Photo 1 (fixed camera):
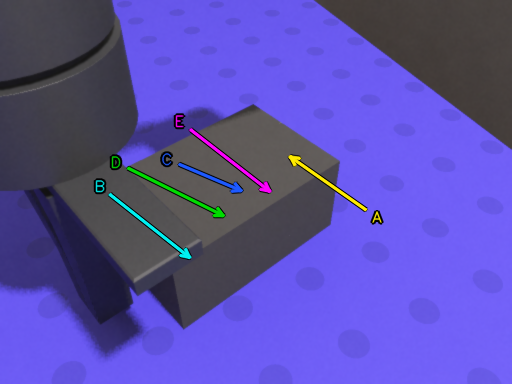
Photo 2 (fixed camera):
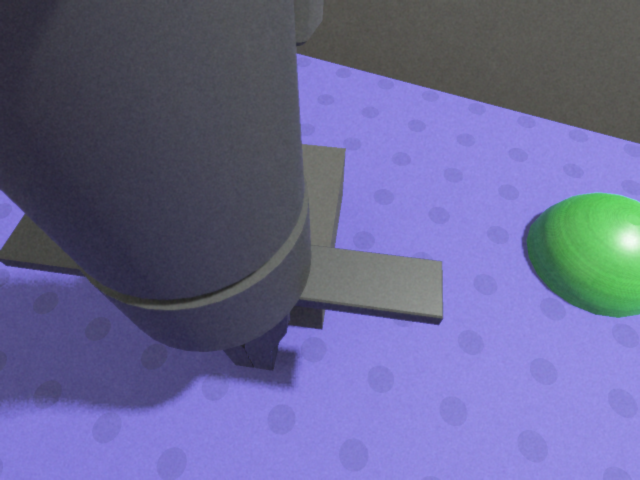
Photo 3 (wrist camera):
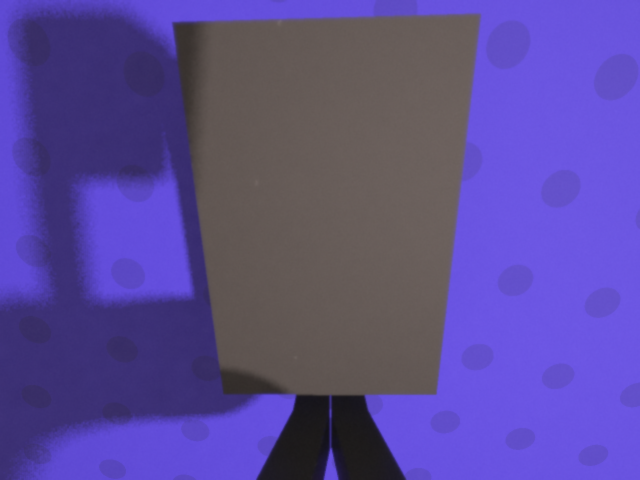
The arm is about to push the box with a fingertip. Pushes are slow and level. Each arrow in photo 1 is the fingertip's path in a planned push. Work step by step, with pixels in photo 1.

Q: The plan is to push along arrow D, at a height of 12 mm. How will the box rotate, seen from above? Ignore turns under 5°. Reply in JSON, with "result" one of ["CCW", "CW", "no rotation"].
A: Center of mass: [221, 206]
Path: [128, 168] to [223, 215]
Looking along the push, its line passes 2 mm left of the center of mass.
That leaves almost no lever to turn it.
Answer: {"result": "no rotation"}
